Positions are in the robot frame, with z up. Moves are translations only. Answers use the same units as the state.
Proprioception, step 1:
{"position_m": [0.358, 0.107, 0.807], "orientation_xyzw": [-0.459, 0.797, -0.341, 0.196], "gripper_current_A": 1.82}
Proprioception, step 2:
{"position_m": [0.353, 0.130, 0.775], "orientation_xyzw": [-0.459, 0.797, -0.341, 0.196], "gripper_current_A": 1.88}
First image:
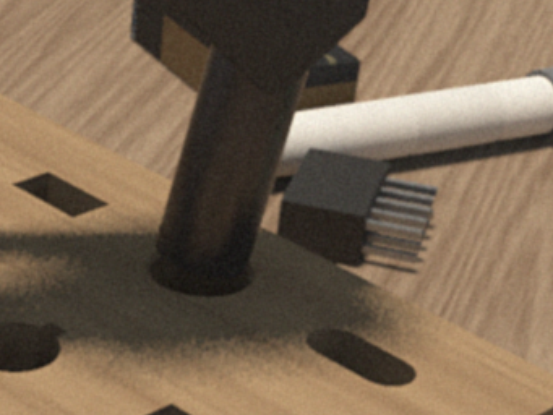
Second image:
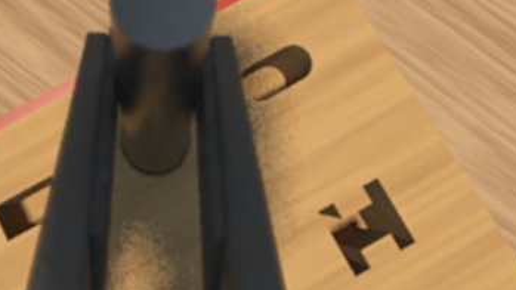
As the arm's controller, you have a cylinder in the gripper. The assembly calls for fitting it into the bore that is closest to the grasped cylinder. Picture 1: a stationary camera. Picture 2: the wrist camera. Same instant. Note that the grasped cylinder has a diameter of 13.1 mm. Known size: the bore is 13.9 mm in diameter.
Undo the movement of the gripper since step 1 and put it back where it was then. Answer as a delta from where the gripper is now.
[0.005, -0.023, 0.032]
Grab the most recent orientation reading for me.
[-0.459, 0.797, -0.341, 0.196]
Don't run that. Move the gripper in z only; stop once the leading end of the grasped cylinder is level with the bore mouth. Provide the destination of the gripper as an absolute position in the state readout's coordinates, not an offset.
[0.353, 0.130, 0.773]
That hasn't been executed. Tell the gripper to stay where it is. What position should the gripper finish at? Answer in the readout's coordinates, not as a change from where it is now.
[0.353, 0.130, 0.775]
